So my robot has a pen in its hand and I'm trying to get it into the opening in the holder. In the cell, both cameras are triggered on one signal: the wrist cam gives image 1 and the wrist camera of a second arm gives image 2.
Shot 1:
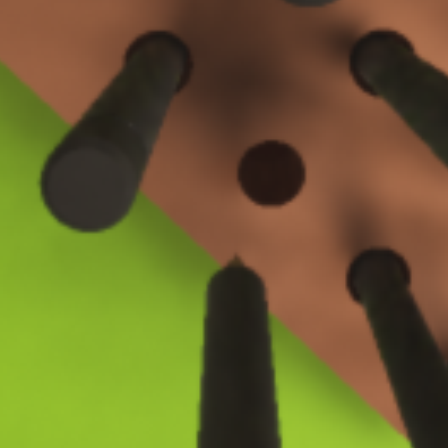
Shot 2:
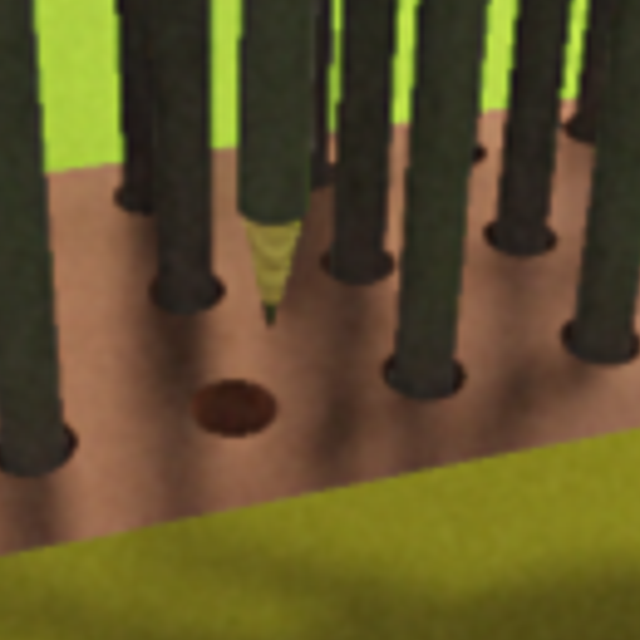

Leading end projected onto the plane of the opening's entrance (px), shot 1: (234, 222)
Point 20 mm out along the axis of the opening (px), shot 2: (234, 300)
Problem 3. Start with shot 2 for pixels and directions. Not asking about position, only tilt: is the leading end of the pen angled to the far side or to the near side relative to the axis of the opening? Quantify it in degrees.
0°
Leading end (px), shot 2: (269, 325)
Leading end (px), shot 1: (235, 257)
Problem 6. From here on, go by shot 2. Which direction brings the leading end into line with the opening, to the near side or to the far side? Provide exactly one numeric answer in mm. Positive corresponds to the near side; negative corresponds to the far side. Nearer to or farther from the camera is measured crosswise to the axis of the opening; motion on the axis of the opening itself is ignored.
-11
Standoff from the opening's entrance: 24 mm
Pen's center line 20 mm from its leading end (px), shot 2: (272, 203)
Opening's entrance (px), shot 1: (271, 174)
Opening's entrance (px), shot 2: (234, 407)
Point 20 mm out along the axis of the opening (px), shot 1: (275, 198)
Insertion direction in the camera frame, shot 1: [-0.01, -0.34, 0.94]
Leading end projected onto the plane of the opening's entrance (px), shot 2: (267, 459)
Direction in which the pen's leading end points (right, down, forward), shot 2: [-0.01, 0.89, 0.46]
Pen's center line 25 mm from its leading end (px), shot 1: (236, 305)
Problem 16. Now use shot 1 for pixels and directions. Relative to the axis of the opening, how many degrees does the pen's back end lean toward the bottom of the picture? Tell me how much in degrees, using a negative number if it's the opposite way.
0
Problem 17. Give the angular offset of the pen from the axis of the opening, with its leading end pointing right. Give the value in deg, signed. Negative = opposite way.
0
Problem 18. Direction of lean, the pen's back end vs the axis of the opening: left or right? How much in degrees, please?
0°
